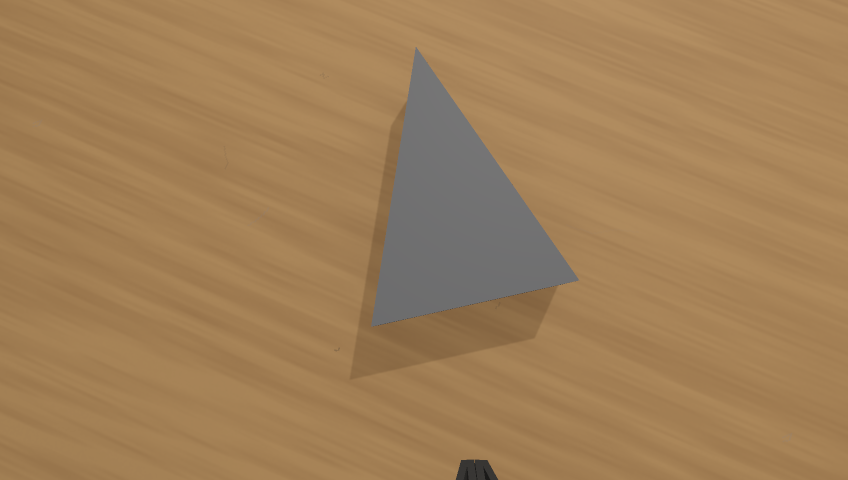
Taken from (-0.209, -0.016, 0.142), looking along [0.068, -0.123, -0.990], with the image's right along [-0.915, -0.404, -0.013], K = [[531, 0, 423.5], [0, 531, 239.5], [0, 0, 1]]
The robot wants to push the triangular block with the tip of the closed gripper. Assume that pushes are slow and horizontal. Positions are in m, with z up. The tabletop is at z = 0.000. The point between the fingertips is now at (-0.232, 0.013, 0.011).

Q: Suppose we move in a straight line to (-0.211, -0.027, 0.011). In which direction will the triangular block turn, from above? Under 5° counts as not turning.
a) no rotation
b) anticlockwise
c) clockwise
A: a

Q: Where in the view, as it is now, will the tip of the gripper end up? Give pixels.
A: (457, 276)

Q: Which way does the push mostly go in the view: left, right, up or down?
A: up

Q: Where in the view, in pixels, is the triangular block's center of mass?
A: (452, 221)

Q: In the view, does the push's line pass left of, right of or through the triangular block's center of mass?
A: Through it
